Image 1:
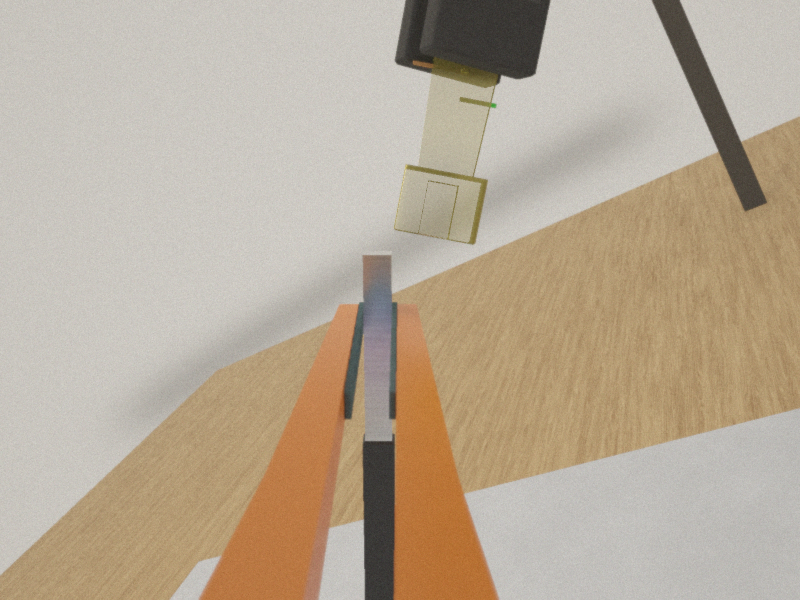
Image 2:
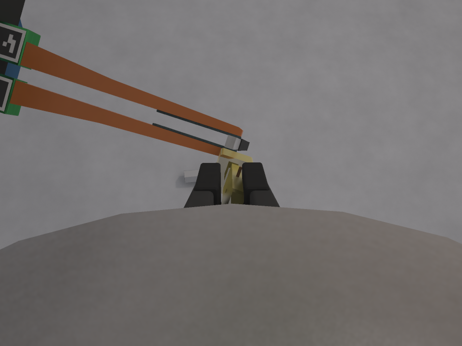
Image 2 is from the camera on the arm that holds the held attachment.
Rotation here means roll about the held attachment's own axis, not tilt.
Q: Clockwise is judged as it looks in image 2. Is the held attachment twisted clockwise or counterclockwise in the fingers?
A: clockwise
